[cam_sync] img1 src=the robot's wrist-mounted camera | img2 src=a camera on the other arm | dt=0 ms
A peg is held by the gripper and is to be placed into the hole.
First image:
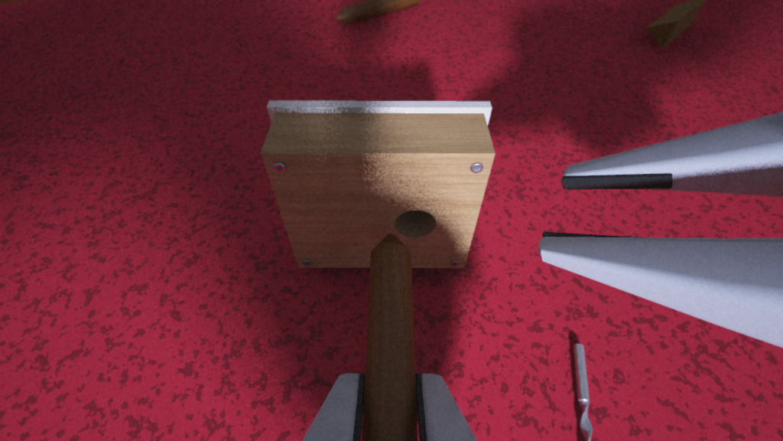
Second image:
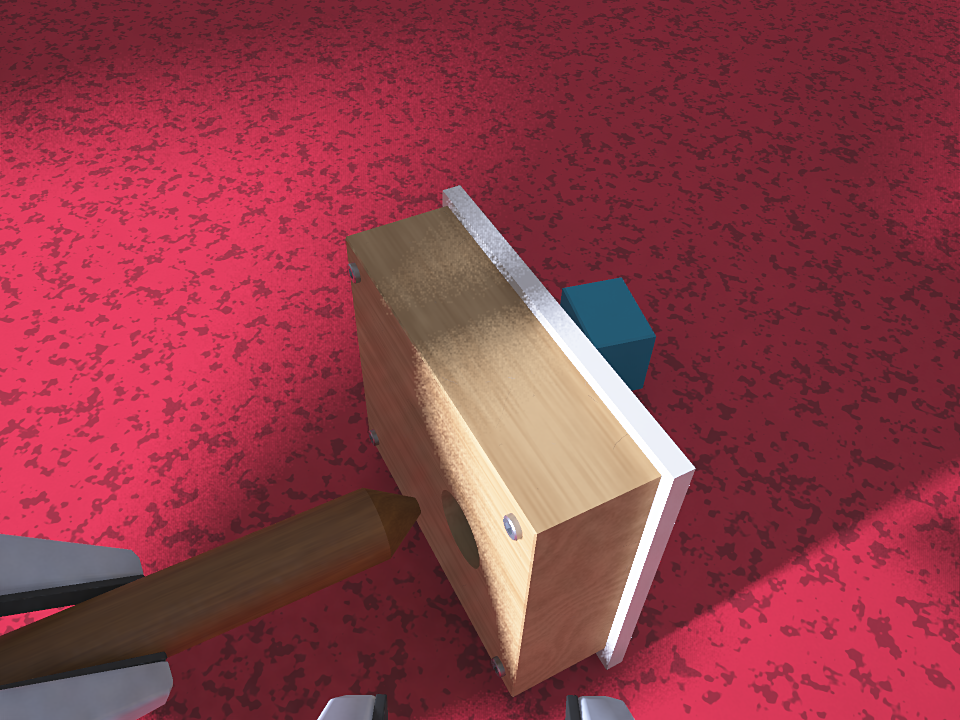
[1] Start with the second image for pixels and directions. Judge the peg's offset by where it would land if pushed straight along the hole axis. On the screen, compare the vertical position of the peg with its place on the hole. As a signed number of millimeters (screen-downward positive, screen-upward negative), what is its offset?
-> -8.1 mm
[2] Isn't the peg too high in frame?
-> Yes
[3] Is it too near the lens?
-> No
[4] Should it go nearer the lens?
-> Yes
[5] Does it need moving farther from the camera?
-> No.
